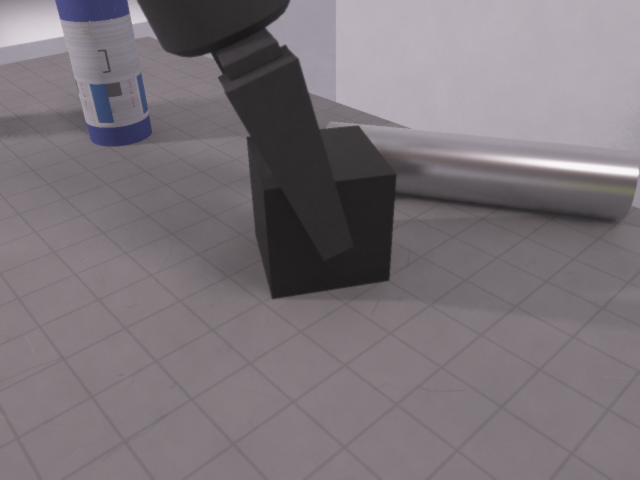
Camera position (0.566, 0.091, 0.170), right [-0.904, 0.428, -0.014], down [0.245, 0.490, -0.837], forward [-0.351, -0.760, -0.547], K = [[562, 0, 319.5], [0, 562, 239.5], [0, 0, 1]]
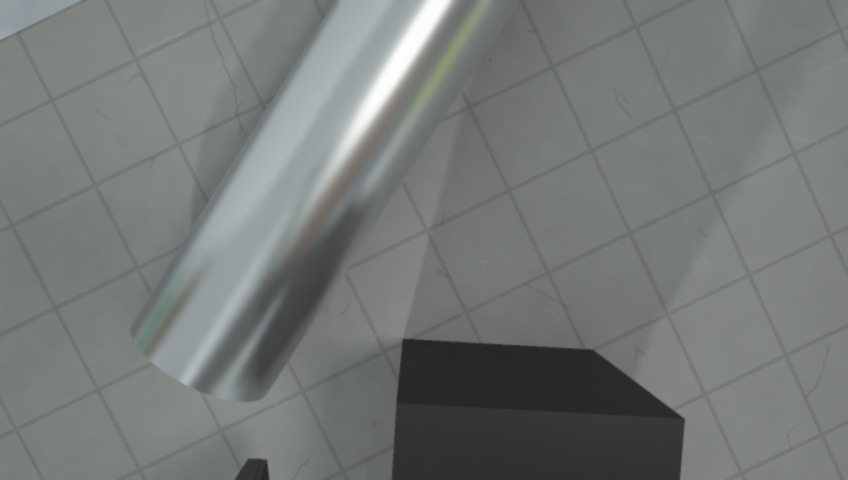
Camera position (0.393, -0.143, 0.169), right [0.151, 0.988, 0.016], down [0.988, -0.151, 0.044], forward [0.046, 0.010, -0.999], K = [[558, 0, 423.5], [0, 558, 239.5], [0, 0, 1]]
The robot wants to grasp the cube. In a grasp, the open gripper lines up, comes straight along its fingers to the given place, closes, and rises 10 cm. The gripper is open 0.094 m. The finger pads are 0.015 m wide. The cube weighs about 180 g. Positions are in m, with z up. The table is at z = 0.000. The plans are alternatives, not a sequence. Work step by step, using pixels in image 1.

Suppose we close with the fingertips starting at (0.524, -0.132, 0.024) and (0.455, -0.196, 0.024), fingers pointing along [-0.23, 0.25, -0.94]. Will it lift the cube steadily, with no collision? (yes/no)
Open fingertips: (202, 245) and (285, 163)
Their height above the table: 0.024 m
Way in: clear.
The fingers overlap it by 0.016 m from their tips.
They meet a corner or a slope.
That's too steep for friction to hold.
Answer: no

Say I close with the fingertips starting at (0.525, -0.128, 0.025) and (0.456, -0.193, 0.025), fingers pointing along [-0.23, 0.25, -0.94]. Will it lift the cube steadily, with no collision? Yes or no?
Open fingertips: (201, 247) and (285, 164)
Their height above the table: 0.025 m
Way in: clear.
The fingers overlap it by 0.023 m from their tips.
They meet a corner or a slope.
That's too steep for friction to hold.
Answer: No

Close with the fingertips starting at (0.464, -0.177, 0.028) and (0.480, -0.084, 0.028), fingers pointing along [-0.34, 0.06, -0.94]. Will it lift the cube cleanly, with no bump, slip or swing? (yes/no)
Open fingertips: (283, 172) and (330, 266)
Their height above the table: 0.028 m
Way in: clear.
The fingers overlap it by 0.035 m from their tips.
Width at the pads: 0.058 m
Once gripped, the pads press on it head-on.
Weight: about 180 g
Center of mass: (317, 208)
The pads can hold that.
Answer: yes

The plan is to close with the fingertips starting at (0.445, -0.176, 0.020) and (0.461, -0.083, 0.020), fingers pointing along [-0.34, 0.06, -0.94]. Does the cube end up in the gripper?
Open fingertips: (315, 179) and (369, 271)
Their height above the table: 0.020 m
Way in: clear.
The fingers overlap it by 0.044 m from their tips.
Width at the pads: 0.058 m
Once gripped, the pads press on it head-on.
Weight: about 180 g
Center of mass: (317, 208)
The pads can hold that.
Answer: Yes.

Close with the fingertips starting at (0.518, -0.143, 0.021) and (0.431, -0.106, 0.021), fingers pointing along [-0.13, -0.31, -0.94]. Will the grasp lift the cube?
Open fingertips: (208, 236) and (399, 229)
Their height above the table: 0.021 m
Way in: clear.
The fingers overlap it by 0.043 m from their tips.
Width at the pads: 0.059 m
Once gripped, the pads press on it head-on.
Weight: about 180 g
Center of mass: (317, 208)
The pads can hold that.
Answer: Yes

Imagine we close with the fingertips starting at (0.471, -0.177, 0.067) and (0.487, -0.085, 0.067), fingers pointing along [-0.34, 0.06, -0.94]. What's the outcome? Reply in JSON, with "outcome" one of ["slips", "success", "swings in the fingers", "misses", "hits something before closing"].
Open fingertips: (266, 108) and (312, 189)
Their height above the table: 0.067 m
Way in: clear.
Between the pads: nothing. They close 0.006 m short of it.
Answer: {"outcome": "misses"}
